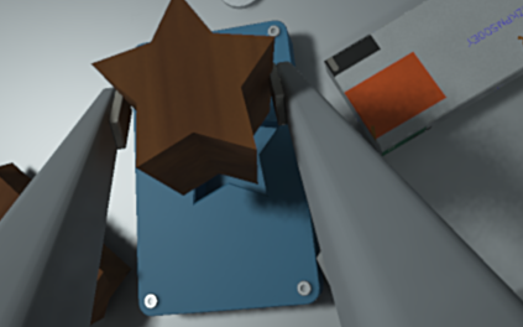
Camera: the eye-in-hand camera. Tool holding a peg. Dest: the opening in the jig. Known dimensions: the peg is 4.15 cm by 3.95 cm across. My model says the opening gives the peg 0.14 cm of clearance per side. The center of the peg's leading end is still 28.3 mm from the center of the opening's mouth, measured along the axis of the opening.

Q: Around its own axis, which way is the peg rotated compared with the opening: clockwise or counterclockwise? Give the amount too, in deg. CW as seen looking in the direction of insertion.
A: counterclockwise, 3 degrees

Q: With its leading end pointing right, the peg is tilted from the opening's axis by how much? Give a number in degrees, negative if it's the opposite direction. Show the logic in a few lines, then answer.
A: Leading end at [214, 139]
50 mm back along its center line: [199, 105]
If it were straight, that would be at [164, 106]
The difference has a component of 33.9 px right
At about 3.61 px/mm, that's 33.9 / 3.61 = 9.4 mm
Its rear end leans asin(9.4 / 50) = 11° that way, so its leading end points left
=> -11

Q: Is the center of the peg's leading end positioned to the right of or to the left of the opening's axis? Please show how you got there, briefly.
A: Leading end at [214, 139], opening at [225, 148]
Gap along the axis ≈ 28.3 mm
Pushed straight in, it lands at [233, 151]
Its miss has a component of 7.3 px right
Scale that way ≈ 2.44 px/mm
Offset = 7.3 / 2.44 = 3.0 mm
=> right
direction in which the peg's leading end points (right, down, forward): [0.03, 0.30, 0.95]
